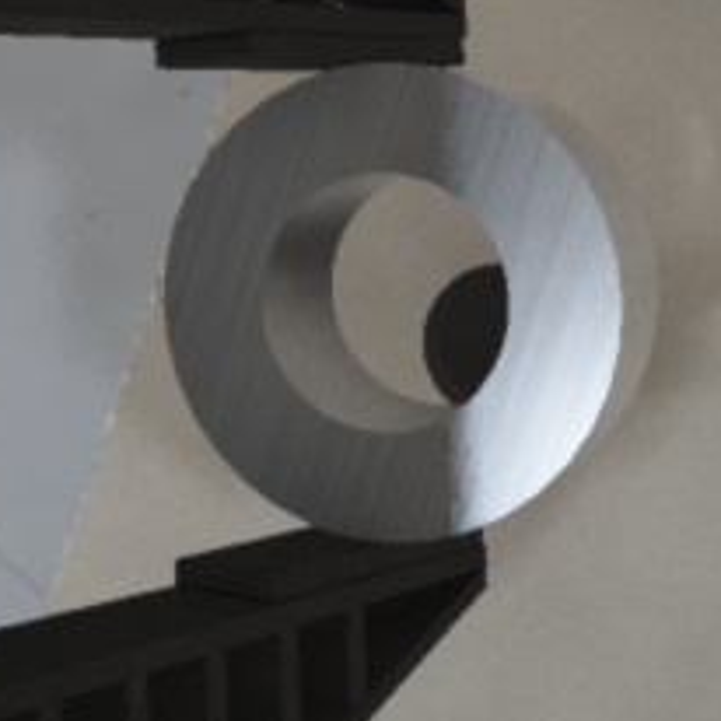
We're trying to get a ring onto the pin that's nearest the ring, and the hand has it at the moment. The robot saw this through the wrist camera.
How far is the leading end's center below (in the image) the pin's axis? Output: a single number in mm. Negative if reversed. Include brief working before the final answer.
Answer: Leading end at (442, 287), pin at (495, 344)
Gap along the axis ≈ 20.8 mm
Pushed straight on, it lands at (498, 285)
Its miss has a component of 58.2 px toward the top of the picture
Scale that way ≈ 11.15 px/mm
Offset = 58.2 / 11.15 = 5.2 mm
Answer: -5.2
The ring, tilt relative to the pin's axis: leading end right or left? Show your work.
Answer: Leading end at (442, 287)
10 mm back along its center line: (405, 297)
If it were straight, that would be at (410, 288)
The difference has a component of 5.1 px left
At about 13.03 px/mm, that's 5.1 / 13.03 = 0.4 mm
Its tail end leans asin(0.4 / 10) = 2° that way, so its leading end points right
Answer: right
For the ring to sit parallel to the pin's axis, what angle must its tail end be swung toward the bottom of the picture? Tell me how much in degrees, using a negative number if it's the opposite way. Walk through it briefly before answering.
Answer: Leading end at (442, 287)
10 mm back along its center line: (405, 297)
If it were straight, that would be at (410, 288)
The difference has a component of 8.3 px toward the bottom of the picture
At about 13.5 px/mm, that's 8.3 / 13.5 = 0.6 mm
Its tail end leans asin(0.6 / 10) = 3° that way, so its leading end points toward the top of the picture
Answer: -3
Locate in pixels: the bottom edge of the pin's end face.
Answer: (495, 402)
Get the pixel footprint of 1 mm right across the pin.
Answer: 10.9
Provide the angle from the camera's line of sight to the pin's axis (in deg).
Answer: 12°
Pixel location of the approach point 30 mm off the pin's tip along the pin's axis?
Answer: (409, 359)
